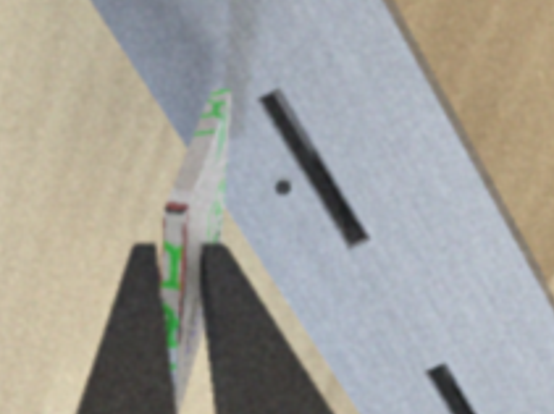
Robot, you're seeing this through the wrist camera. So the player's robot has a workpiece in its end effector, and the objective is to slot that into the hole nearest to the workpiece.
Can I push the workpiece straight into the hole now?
No. Swing the workpiece's tail end 11° right and 10° to the far side, pivoting on its leading end. Roll it 31° counterclockwise, as seen from its tail end. Shift the workpiece 12 mm right and 6 mm to the far side. Then slide it straight in.
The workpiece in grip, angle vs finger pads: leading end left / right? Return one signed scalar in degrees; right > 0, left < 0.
14
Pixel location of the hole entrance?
(315, 171)
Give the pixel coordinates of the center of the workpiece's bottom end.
(216, 184)
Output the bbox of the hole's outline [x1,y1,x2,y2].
[259, 90, 368, 247]
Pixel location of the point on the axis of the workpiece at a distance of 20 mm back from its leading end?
(188, 265)
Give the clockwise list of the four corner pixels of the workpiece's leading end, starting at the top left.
(212, 87), (231, 89), (219, 277), (201, 275)
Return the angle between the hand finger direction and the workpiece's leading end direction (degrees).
16°
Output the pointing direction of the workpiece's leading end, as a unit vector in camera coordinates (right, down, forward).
[0.24, -0.36, 0.90]
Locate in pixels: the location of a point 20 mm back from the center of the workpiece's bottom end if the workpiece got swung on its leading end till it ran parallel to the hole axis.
(233, 287)
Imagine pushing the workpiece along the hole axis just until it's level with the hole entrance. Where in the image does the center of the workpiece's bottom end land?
(210, 150)
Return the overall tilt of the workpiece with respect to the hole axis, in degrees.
15°
